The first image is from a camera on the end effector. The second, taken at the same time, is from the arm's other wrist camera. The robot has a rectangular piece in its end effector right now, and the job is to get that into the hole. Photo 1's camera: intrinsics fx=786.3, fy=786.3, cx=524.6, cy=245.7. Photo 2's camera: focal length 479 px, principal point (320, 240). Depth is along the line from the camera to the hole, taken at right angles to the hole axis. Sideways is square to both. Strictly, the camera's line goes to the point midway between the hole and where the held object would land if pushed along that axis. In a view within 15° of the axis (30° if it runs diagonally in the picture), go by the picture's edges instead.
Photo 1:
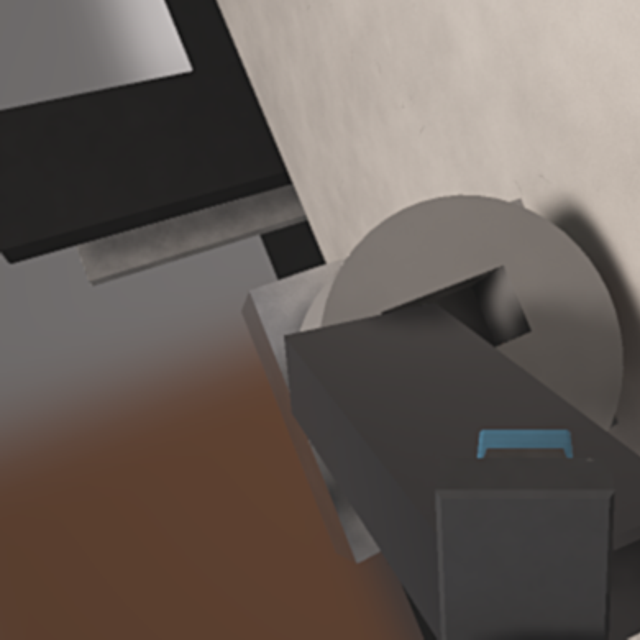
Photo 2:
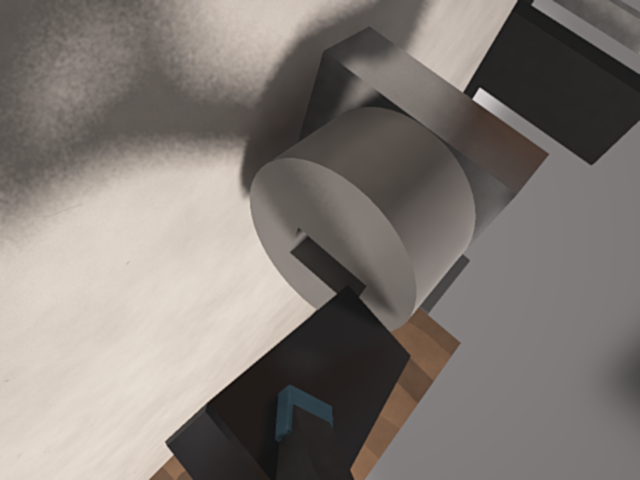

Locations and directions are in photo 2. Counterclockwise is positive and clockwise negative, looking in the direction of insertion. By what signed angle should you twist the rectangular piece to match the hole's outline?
+9°
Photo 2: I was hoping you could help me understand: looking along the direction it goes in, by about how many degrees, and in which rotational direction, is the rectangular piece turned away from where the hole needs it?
9° clockwise
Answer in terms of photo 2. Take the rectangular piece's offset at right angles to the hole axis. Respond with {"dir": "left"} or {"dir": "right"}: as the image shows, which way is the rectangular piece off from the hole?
{"dir": "right"}
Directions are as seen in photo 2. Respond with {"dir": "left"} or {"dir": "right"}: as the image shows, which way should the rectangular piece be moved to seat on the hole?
{"dir": "left"}
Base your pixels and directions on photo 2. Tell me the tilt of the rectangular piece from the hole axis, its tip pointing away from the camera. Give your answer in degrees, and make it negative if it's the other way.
31
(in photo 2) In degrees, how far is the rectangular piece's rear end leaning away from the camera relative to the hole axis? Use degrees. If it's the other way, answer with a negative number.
-31
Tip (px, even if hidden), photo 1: (363, 354)
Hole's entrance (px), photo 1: (459, 322)
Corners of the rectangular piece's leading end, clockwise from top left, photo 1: (287, 337), (428, 306), (431, 369), (294, 405)
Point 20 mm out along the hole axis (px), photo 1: (484, 308)
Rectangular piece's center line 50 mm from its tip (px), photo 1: (455, 450)
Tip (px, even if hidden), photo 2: (363, 332)
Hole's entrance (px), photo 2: (325, 268)
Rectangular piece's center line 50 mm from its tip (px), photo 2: (314, 390)
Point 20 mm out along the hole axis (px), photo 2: (296, 296)
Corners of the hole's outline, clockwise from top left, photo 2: (298, 227), (366, 286), (352, 307), (289, 252)
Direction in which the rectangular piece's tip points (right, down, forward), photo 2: [0.39, -0.20, 0.90]
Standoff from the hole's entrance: 11.0 mm
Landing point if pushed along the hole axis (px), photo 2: (378, 315)
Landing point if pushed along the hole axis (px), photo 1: (354, 360)
